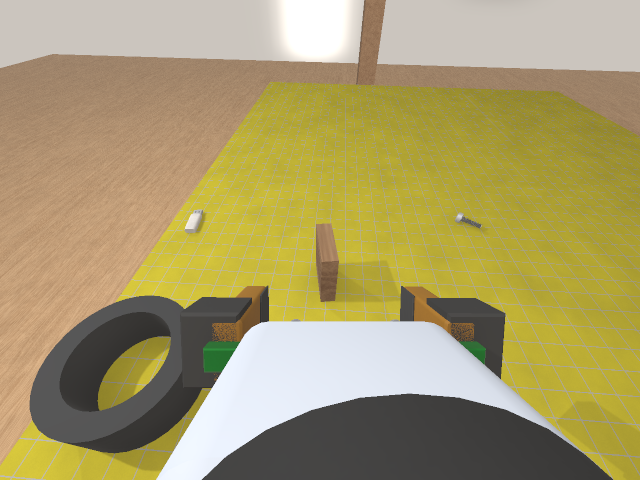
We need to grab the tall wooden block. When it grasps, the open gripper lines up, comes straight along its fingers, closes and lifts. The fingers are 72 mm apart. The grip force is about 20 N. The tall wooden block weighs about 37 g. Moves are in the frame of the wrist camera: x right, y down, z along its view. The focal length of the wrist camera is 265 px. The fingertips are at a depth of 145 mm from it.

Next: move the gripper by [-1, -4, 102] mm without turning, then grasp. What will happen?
The fingers miss it, and close on air.

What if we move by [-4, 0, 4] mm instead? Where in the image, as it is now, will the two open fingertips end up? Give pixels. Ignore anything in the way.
[262, 305] and [390, 305]

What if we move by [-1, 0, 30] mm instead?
[276, 295] and [385, 295]

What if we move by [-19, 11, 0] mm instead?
[233, 327] and [365, 327]

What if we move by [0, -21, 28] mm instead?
[277, 263] and [387, 264]

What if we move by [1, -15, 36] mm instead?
[281, 271] and [386, 271]

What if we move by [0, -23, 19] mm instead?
[274, 261] and [390, 262]

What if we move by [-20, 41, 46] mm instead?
[252, 347] and [352, 347]

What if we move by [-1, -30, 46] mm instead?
[279, 249] and [378, 250]
